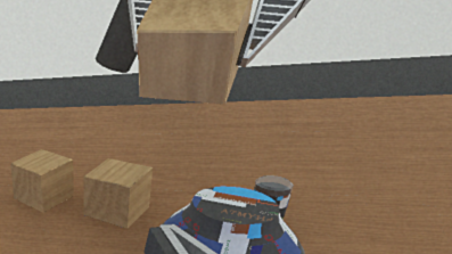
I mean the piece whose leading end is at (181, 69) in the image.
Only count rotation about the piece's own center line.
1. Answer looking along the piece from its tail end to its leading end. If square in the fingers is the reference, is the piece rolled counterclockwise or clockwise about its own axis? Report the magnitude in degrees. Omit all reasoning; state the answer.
9.6° clockwise
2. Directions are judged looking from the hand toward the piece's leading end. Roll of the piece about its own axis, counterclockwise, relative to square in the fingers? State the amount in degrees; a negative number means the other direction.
-9.6
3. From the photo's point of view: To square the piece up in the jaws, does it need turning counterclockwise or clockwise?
clockwise
